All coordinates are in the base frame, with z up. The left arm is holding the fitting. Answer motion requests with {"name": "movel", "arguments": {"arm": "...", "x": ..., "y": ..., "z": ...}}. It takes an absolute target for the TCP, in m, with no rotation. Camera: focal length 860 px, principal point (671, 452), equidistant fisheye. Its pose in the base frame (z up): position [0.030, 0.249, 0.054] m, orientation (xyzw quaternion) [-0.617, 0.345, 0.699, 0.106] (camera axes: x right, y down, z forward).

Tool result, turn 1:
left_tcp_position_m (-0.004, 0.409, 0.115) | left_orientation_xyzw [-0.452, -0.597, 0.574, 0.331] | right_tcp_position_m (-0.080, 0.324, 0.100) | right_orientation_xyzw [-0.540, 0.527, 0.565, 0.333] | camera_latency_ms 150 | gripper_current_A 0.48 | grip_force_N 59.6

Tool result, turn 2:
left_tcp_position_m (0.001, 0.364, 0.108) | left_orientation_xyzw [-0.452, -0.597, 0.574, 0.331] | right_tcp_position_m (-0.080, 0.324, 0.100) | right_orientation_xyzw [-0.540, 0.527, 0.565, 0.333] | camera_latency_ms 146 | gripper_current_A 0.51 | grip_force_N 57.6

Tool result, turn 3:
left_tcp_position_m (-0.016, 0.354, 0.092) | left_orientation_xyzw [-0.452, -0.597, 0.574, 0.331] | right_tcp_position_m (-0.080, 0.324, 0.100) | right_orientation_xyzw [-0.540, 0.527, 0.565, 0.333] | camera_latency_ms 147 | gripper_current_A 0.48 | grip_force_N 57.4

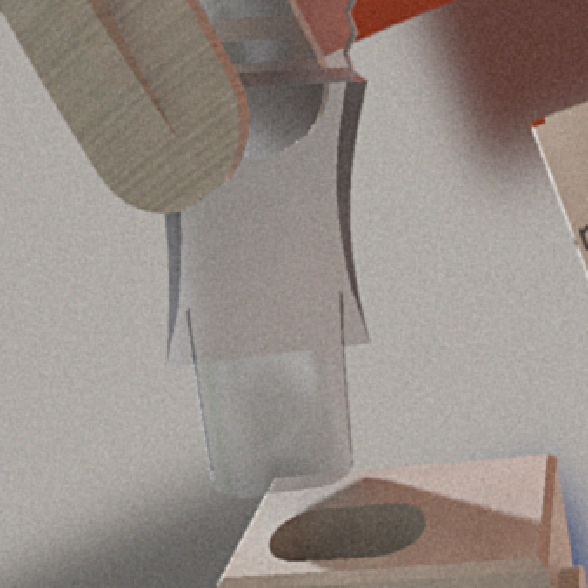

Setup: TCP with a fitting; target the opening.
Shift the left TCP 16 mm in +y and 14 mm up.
{"name": "movel", "arguments": {"arm": "left", "x": -0.016, "y": 0.370, "z": 0.106}}

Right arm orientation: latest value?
[-0.540, 0.527, 0.565, 0.333]

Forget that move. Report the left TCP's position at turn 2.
(0.001, 0.364, 0.108)
